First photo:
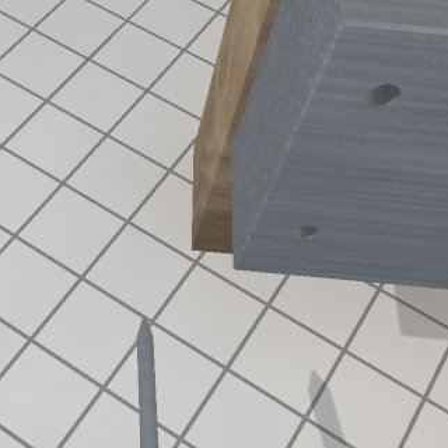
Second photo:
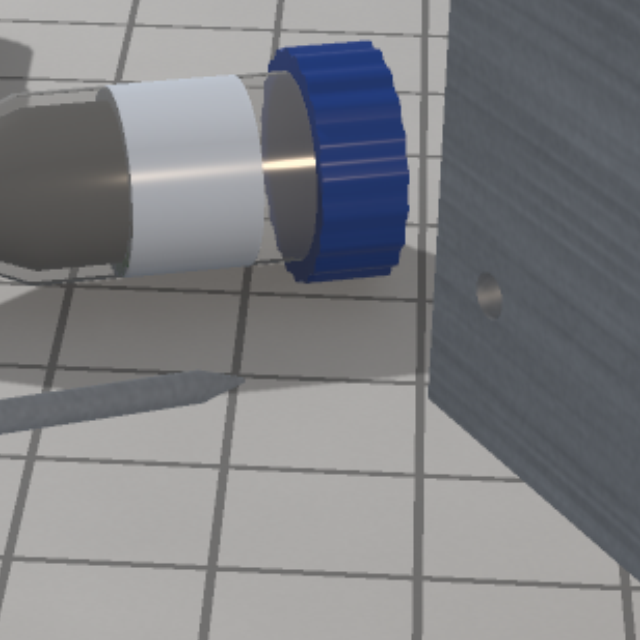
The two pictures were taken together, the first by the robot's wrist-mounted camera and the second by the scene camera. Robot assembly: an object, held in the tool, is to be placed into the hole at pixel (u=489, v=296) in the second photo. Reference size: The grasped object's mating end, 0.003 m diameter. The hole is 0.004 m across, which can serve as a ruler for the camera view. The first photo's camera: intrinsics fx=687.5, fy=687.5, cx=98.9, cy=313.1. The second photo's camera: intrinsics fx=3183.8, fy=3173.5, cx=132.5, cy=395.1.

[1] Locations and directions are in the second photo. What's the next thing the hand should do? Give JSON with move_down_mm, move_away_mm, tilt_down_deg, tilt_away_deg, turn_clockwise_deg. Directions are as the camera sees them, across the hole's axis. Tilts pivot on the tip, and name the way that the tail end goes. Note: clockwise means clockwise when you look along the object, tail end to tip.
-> {"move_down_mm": -2.5, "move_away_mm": -30.4, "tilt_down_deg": 3, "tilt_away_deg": 7, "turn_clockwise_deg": 0}
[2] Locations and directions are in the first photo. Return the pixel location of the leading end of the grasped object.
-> (144, 316)
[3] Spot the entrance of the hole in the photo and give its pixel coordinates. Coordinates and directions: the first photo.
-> (306, 232)
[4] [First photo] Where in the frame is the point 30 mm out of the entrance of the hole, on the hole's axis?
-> (318, 402)
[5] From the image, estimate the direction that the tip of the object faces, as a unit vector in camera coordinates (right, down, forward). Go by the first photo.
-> [0.00, -0.84, 0.55]
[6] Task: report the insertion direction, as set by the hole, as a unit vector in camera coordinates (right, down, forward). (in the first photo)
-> [0.08, -0.89, 0.46]
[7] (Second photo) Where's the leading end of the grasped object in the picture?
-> (243, 380)
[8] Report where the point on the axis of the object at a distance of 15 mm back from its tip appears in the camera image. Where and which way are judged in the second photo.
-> (95, 402)
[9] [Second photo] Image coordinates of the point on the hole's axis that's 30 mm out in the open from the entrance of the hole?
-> (154, 368)
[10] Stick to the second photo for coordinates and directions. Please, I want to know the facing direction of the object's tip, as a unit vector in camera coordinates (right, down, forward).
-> [0.87, -0.13, 0.48]
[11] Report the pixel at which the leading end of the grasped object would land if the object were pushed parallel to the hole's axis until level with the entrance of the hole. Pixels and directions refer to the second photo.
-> (335, 359)
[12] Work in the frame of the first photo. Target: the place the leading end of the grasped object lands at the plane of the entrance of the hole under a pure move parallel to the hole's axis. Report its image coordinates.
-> (146, 272)
